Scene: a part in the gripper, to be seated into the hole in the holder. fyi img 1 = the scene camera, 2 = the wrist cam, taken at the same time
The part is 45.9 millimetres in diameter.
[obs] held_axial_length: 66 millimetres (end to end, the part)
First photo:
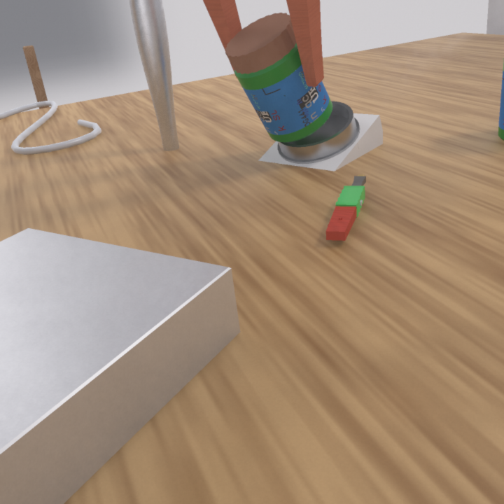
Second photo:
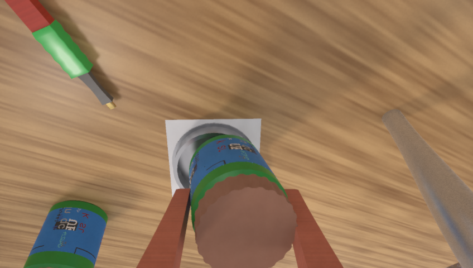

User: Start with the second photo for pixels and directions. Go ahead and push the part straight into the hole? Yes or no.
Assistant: No. Tilt the part's rear end 6 degrees left and 6 degrees away from the camera, pivoting on its leading end. Move the part 7 mm left and 3 mm away from the camera. Then slide it straight in.
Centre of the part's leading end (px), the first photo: [301, 121]
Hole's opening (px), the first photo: [313, 123]
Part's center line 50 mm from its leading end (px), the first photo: [268, 56]
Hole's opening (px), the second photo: [214, 170]
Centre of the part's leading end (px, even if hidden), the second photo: [225, 168]
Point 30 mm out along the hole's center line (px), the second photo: [214, 198]
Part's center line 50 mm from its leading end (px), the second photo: [240, 212]
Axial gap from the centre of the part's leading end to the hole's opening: 3 mm
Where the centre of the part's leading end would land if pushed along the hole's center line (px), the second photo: [225, 165]
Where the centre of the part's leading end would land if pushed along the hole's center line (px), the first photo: [302, 125]

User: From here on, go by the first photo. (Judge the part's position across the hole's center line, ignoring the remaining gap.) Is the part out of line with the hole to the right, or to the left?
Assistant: left

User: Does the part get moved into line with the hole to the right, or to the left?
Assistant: right
